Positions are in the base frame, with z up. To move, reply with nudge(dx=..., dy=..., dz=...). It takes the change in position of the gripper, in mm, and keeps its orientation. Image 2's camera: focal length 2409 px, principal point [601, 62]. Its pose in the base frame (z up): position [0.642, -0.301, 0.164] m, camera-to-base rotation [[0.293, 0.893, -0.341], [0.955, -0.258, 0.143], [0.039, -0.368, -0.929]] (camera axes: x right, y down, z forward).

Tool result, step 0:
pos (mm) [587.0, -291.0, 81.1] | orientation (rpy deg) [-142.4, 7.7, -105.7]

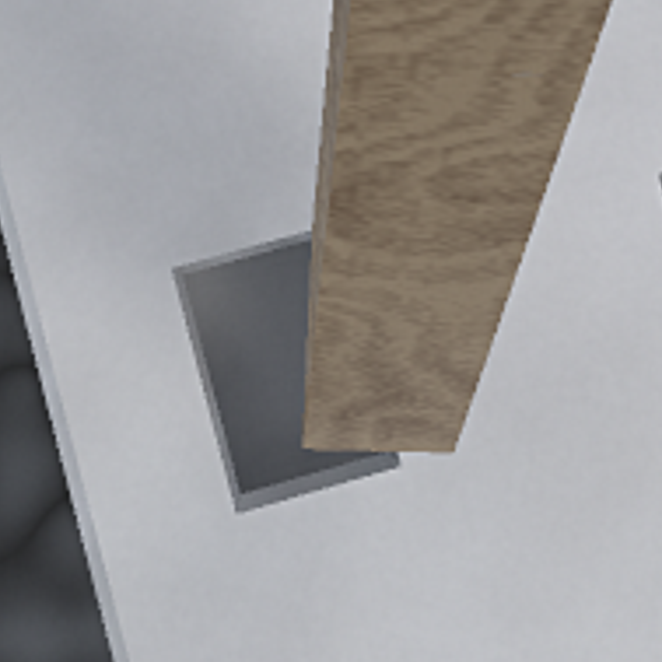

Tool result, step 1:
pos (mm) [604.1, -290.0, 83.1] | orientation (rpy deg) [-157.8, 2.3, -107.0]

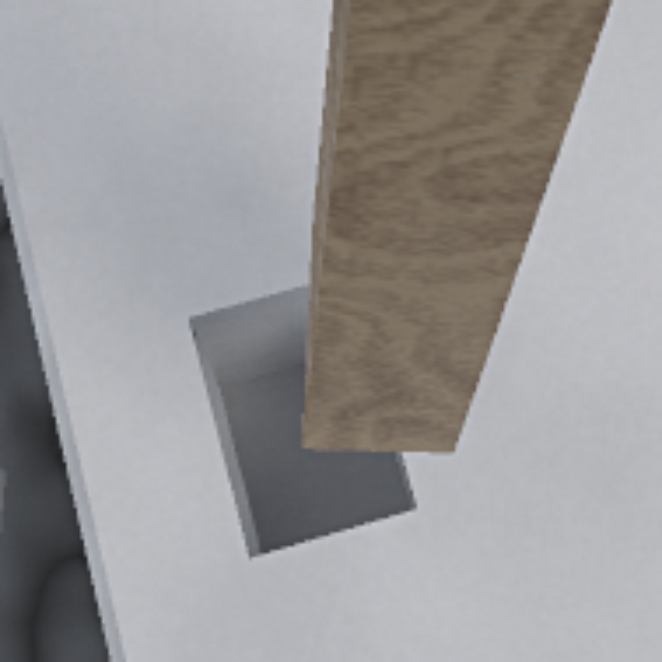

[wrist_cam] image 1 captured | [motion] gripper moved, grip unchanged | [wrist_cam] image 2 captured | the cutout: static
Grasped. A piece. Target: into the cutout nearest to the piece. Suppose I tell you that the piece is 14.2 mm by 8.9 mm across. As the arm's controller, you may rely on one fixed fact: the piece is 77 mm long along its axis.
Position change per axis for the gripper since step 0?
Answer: [17.1, 1.0, 2.0]

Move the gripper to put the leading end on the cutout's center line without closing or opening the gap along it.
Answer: nudge(dx=0.4, dy=-5.9, dz=0.0)

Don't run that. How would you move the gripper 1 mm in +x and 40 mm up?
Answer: nudge(dx=1.0, dy=0.0, dz=40.0)
